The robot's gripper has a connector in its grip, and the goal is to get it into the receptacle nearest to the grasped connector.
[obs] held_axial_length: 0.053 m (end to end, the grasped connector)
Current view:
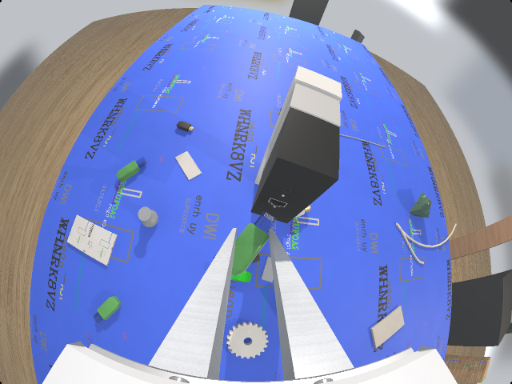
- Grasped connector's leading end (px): (270, 216)
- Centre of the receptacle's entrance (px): (277, 202)
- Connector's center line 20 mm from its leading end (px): (255, 236)
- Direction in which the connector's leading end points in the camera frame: [0.57, -0.69, 0.44]
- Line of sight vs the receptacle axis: 66°
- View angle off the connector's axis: 67°
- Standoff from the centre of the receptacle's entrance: 9.5 mm
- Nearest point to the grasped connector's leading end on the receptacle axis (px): (274, 214)
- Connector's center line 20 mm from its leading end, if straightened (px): (263, 240)
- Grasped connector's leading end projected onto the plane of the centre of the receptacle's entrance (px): (272, 205)
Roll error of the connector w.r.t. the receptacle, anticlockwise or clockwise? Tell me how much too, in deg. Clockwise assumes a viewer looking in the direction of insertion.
Unclear from this view: somewhere between 3° anticlockwise and 35° anticlockwise. I'd look again from closer, or from another side.
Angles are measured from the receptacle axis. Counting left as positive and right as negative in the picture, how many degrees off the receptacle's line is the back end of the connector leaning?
20°
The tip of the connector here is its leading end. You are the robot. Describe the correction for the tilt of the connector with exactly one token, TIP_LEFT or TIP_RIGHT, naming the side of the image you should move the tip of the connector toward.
TIP_LEFT
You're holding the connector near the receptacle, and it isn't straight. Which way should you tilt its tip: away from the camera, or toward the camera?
toward
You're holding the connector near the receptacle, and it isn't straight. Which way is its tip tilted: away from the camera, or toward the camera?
away
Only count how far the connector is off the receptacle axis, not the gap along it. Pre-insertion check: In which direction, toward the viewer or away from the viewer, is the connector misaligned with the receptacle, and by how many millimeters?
Away from the viewer, 7.0 mm
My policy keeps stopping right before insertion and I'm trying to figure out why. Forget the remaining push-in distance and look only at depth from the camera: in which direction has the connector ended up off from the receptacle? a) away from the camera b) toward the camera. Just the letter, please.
a
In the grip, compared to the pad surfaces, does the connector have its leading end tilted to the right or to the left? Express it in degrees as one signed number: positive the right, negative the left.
35
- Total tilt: 20°
